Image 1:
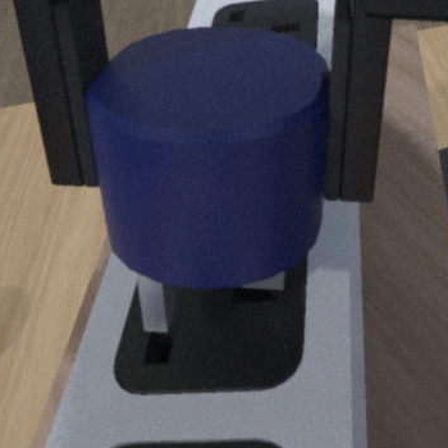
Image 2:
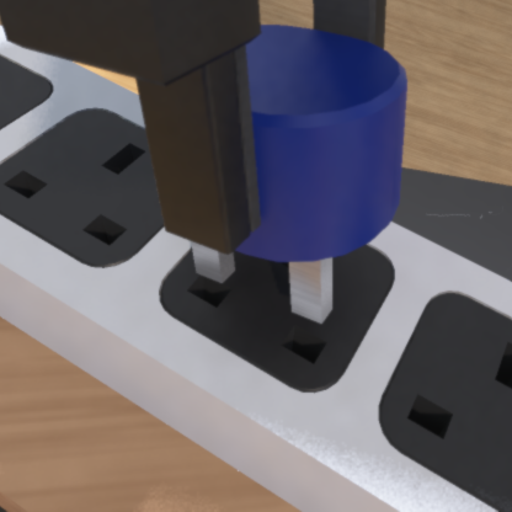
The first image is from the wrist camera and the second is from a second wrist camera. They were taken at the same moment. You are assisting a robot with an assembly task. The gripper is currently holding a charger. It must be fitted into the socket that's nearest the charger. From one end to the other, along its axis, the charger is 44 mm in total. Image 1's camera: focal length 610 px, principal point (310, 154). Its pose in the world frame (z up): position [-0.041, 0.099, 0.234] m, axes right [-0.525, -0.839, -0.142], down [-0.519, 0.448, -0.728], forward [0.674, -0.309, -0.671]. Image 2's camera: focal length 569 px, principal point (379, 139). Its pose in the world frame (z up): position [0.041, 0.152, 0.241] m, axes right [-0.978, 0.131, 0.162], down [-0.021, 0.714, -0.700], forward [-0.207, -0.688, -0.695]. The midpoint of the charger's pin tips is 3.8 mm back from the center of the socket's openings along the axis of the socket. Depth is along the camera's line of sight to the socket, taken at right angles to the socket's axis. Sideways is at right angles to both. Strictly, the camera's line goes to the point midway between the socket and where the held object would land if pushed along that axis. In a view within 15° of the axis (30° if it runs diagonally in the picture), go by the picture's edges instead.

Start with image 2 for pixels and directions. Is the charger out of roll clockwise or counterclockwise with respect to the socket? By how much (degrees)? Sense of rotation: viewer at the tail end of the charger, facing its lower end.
0.0 deg
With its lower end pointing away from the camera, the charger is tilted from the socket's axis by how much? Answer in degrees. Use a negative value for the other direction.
-14.7
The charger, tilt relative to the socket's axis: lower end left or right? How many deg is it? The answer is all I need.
right, 6.3 deg
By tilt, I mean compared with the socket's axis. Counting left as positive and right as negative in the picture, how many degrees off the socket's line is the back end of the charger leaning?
6.3°
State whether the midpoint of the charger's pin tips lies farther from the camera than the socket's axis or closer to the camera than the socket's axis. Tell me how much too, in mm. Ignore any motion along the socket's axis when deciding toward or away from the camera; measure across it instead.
farther, 2.0 mm
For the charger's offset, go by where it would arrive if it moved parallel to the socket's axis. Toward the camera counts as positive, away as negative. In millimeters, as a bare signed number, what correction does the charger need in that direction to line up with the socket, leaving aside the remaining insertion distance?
2.0
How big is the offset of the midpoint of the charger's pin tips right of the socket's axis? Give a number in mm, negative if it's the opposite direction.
1.0
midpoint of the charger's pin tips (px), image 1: (224, 281)
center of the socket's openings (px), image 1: (217, 293)
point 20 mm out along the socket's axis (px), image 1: (189, 227)
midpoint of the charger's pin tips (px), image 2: (289, 261)
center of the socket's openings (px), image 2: (282, 279)
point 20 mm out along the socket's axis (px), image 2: (287, 221)
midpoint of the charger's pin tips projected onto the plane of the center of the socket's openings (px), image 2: (288, 271)
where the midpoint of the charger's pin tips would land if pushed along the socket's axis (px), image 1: (228, 292)
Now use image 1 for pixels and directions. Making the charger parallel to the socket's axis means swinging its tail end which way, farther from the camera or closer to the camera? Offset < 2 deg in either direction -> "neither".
closer
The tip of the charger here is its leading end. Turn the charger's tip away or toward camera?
away
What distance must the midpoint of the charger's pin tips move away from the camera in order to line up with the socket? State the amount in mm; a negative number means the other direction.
0.9
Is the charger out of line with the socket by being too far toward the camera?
Yes
